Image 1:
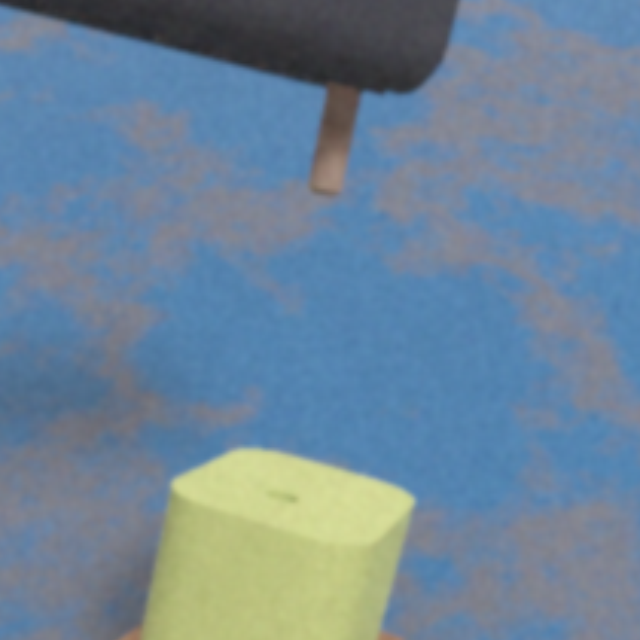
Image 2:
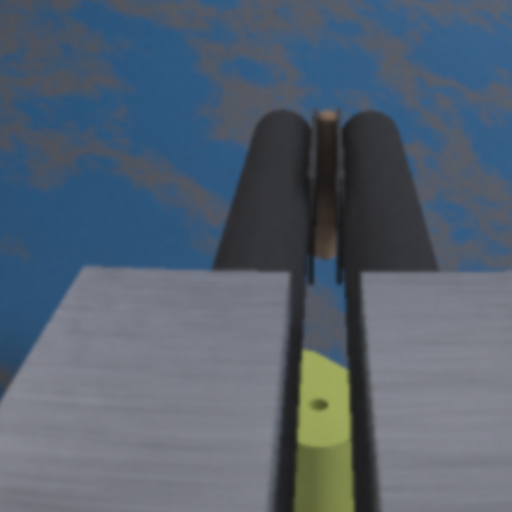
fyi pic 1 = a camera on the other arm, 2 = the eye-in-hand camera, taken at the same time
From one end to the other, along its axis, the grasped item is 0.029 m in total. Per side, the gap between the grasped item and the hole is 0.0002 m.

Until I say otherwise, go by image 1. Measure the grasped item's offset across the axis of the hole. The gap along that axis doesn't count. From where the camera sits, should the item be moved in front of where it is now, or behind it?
behind
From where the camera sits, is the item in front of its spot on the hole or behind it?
in front
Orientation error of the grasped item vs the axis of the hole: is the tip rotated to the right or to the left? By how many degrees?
1 degree right
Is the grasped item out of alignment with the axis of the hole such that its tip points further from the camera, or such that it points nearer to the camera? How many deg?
1 degree further
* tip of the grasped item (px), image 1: (323, 194)
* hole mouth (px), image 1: (281, 496)
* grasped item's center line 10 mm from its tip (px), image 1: (341, 105)
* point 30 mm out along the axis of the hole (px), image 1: (335, 264)
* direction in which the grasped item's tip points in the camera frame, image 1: [-0.17, 0.92, 0.34]
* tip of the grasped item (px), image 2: (324, 257)
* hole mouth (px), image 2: (318, 404)
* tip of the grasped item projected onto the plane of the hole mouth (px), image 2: (323, 416)
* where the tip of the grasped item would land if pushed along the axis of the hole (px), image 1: (255, 497)
